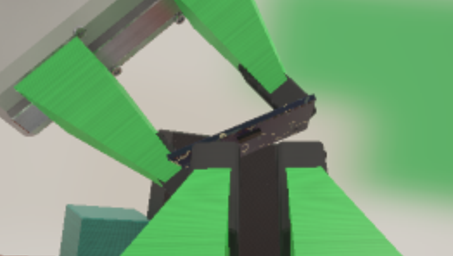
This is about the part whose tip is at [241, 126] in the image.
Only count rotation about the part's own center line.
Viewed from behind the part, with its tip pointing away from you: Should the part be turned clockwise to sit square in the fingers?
Yes
